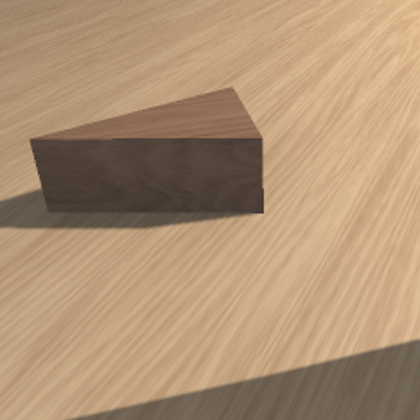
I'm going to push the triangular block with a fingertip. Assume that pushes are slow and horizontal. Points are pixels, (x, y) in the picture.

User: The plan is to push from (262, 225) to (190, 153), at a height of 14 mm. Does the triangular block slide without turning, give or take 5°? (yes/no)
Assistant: no
